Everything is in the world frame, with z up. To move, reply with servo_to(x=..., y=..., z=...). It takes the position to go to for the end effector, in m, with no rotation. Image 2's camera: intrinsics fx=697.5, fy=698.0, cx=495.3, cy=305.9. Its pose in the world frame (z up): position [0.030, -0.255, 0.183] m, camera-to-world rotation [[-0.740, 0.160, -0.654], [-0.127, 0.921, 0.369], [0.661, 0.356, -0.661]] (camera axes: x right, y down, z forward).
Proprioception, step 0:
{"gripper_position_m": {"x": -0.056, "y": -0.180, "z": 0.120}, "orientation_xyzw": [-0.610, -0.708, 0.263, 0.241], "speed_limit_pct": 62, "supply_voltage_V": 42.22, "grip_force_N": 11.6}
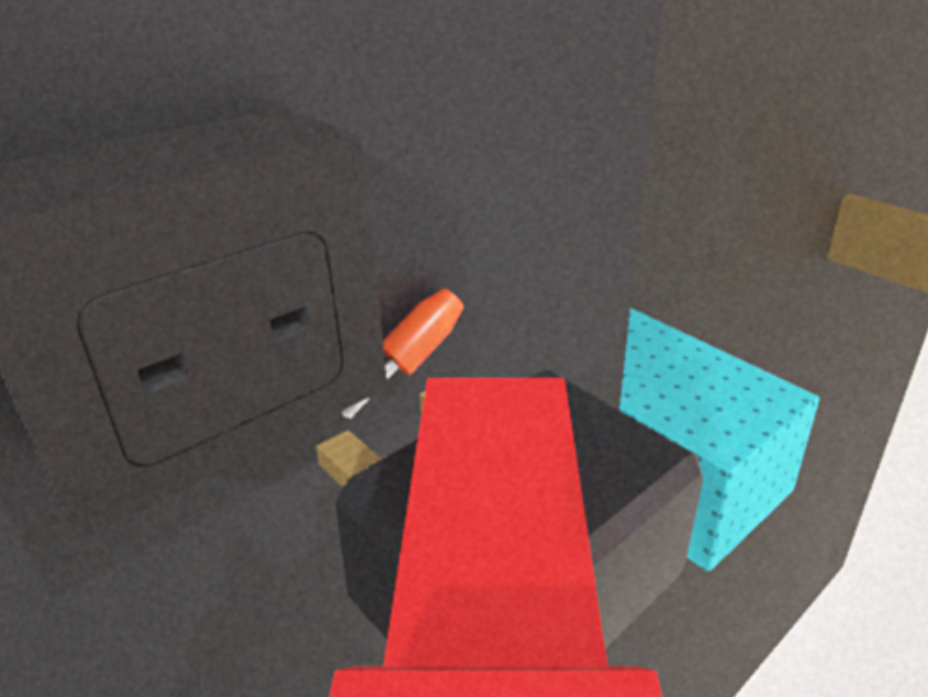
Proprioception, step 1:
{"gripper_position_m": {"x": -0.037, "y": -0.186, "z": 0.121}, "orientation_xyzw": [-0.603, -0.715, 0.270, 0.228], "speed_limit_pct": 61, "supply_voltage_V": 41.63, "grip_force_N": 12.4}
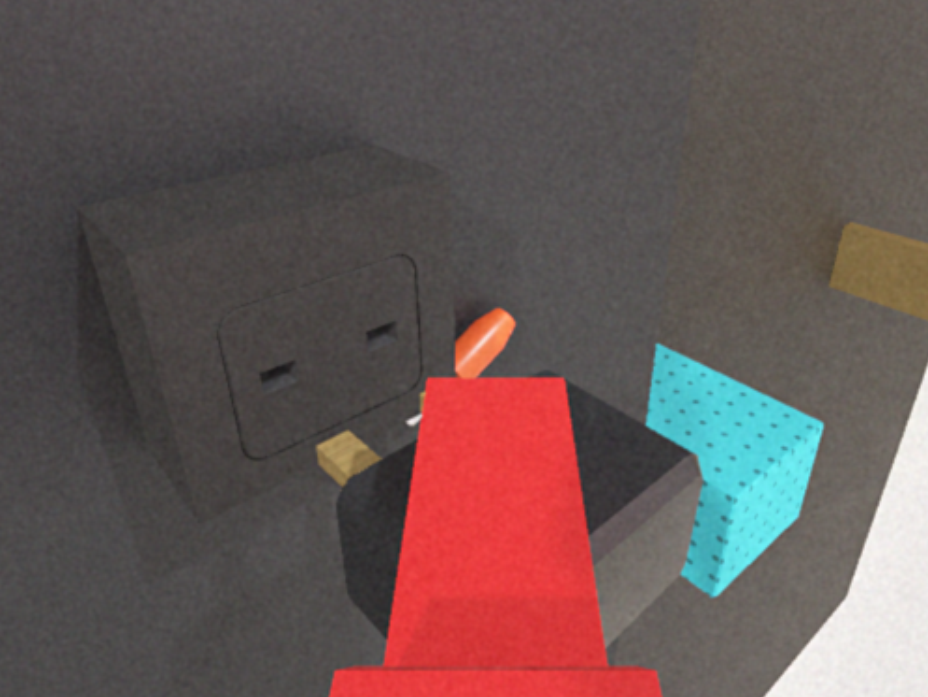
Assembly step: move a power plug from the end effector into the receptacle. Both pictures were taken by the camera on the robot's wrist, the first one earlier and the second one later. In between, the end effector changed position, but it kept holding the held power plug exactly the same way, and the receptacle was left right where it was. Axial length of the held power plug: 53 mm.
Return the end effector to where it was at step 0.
servo_to(x=-0.056, y=-0.180, z=0.120)
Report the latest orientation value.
[-0.603, -0.715, 0.270, 0.228]
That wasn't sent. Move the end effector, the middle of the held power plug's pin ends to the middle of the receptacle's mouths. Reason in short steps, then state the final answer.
Now at {"x": -0.037, "y": -0.186, "z": 0.121}
Move by {"x": 0.002, "y": -0.007, "z": -0.014}
x: -0.037 + 0.002 = -0.035
y: -0.186 - 0.007 = -0.193
z: 0.121 - 0.014 = 0.107
Answer: servo_to(x=-0.035, y=-0.193, z=0.107)
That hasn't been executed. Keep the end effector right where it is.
servo_to(x=-0.037, y=-0.186, z=0.121)
